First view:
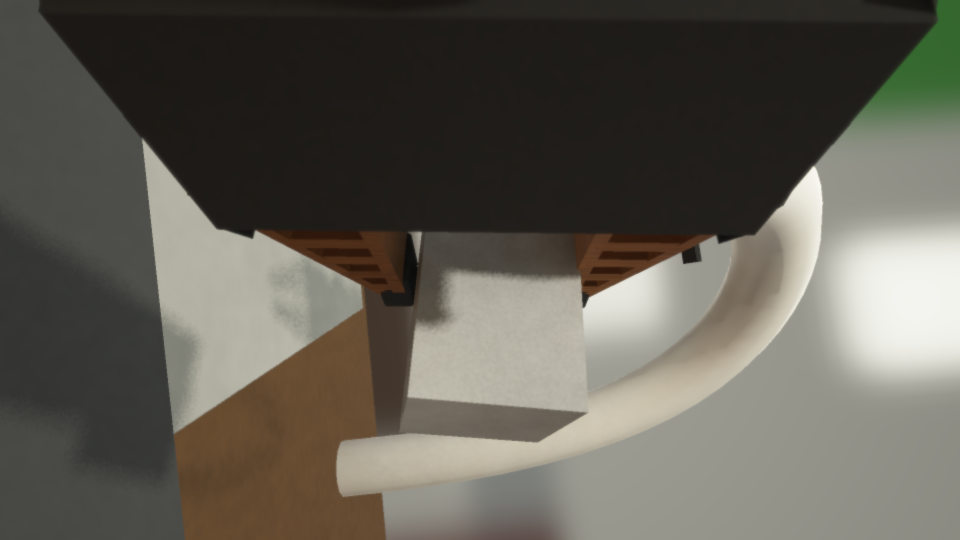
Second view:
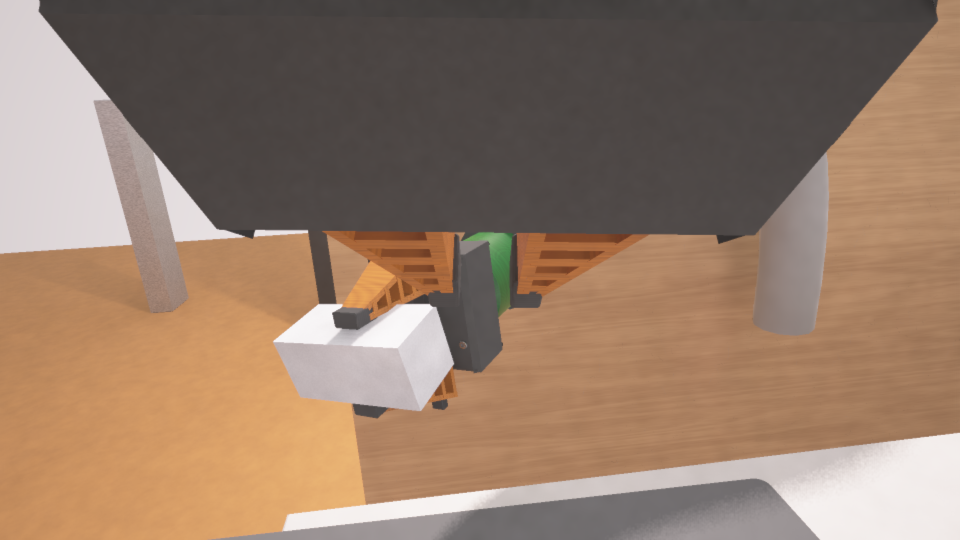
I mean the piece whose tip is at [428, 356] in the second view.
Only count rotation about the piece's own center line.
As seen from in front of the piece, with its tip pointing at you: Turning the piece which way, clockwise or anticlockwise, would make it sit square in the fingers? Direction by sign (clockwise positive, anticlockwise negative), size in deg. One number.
11
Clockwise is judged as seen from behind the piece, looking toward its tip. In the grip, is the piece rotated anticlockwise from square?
No
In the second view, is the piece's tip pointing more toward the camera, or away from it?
Toward
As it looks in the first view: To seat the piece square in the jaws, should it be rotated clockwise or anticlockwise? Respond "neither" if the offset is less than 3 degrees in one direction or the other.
Anticlockwise
